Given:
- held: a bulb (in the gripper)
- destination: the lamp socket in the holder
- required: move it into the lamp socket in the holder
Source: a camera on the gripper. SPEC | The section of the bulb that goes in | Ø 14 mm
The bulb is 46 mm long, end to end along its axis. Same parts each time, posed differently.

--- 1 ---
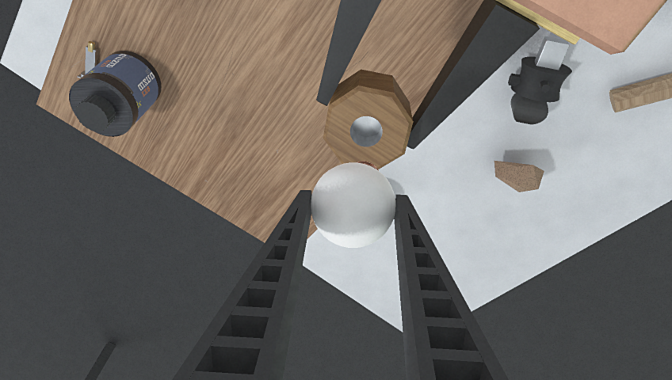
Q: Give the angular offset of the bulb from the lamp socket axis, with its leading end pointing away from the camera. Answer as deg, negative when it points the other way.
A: +5
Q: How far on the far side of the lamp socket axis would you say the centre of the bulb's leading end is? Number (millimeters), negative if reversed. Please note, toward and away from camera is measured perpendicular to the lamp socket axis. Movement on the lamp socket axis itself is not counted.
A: +3.9
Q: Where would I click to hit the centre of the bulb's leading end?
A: (363, 176)
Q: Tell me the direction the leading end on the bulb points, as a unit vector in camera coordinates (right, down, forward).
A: [0.17, -0.34, 0.92]

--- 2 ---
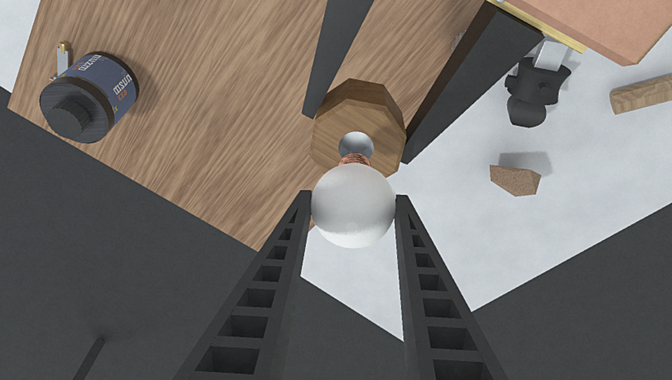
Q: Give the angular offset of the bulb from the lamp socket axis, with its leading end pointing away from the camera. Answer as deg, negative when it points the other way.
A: 0
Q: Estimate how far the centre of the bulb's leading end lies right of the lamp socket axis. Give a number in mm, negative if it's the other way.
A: 0.0
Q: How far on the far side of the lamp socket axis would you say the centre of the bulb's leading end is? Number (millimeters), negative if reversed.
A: 0.0
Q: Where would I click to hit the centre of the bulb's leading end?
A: (354, 167)
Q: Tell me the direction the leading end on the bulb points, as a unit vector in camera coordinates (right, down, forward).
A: [0.05, -0.46, 0.89]

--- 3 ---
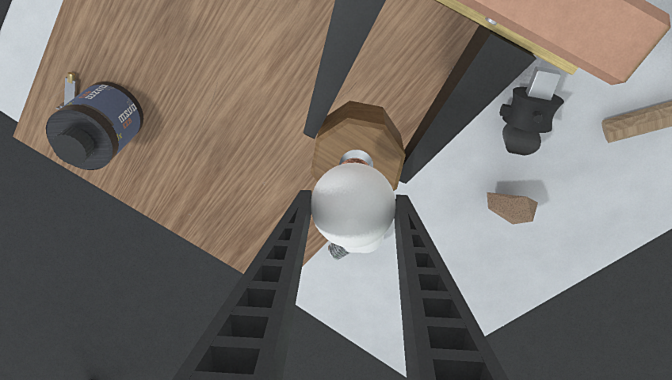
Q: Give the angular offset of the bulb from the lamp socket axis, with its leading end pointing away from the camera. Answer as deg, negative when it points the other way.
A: 0
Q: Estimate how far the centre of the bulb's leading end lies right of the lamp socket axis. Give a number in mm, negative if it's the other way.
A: -0.5
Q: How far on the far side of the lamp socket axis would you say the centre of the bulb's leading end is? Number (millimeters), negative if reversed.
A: -5.5
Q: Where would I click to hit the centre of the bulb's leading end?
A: (354, 173)
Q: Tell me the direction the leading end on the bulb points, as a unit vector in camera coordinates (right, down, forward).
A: [0.05, -0.39, 0.92]

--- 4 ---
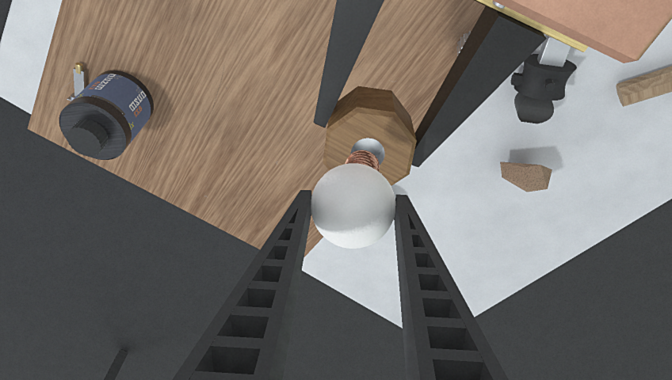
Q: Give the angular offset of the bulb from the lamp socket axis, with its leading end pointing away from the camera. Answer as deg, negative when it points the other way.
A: -3
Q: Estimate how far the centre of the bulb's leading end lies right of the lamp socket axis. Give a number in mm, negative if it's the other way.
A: -2.1
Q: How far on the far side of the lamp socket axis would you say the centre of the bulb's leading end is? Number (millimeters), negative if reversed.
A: -6.9
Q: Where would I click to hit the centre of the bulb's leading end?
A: (362, 164)
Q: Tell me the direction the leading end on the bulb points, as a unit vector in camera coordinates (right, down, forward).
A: [0.15, -0.50, 0.85]

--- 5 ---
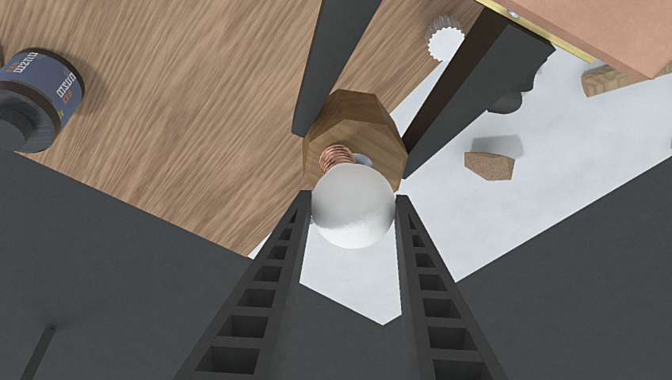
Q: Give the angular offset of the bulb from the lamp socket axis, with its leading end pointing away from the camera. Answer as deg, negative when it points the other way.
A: -6
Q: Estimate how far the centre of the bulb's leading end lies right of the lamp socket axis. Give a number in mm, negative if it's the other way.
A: -6.6
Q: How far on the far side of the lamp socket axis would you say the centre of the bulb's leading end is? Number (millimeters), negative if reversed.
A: -7.4
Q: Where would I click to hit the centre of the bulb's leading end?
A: (335, 158)
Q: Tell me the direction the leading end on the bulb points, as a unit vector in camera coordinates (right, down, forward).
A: [-0.19, -0.58, 0.79]

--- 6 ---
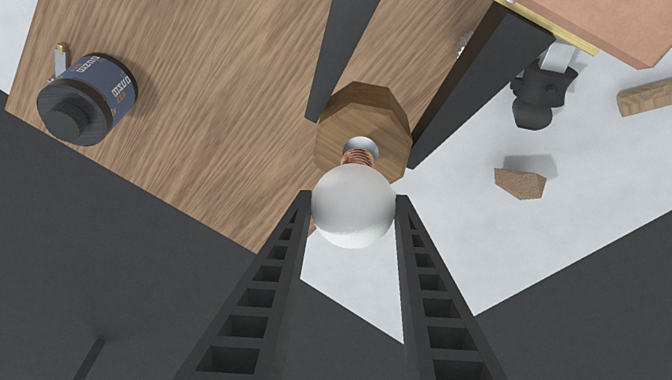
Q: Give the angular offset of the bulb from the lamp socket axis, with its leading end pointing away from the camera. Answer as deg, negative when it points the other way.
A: -5
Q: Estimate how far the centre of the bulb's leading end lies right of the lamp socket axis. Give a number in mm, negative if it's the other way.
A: -0.7
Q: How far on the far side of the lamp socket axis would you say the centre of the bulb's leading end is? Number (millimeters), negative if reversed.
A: -2.3
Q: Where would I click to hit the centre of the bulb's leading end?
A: (358, 161)
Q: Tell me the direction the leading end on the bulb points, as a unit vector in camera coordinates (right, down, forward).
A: [0.10, -0.54, 0.84]

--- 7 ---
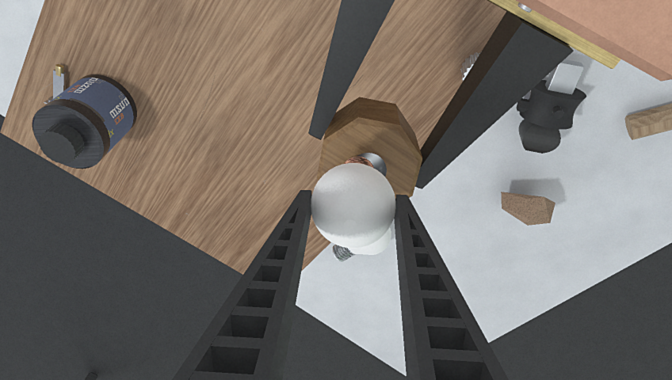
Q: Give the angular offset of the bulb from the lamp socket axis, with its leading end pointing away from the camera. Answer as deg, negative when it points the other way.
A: 0
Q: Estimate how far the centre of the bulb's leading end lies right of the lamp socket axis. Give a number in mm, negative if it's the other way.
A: -3.9
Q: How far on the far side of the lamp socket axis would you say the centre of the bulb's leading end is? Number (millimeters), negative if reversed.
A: +0.1
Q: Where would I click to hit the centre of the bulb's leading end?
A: (358, 171)
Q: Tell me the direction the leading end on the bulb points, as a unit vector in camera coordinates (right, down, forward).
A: [0.09, -0.41, 0.91]

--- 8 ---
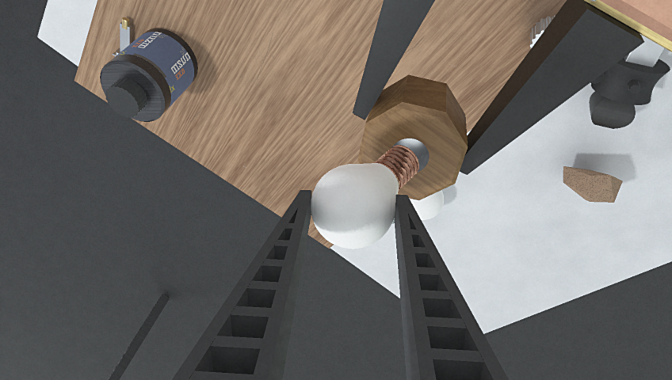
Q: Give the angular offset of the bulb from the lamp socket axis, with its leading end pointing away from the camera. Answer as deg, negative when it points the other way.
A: -16
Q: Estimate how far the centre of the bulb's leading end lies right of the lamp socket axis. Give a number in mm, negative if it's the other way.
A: -1.4
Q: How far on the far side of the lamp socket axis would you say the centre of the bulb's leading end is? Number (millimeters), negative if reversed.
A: -2.1
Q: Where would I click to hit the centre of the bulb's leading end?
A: (405, 159)
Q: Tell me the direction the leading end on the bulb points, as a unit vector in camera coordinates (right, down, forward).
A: [0.65, -0.55, 0.52]
